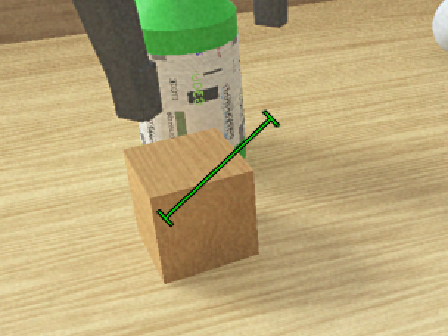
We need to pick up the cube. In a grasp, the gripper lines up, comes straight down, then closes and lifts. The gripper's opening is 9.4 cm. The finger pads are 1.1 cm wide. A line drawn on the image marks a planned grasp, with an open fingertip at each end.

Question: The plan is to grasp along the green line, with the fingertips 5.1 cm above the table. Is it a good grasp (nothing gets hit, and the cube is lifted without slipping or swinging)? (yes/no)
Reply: no
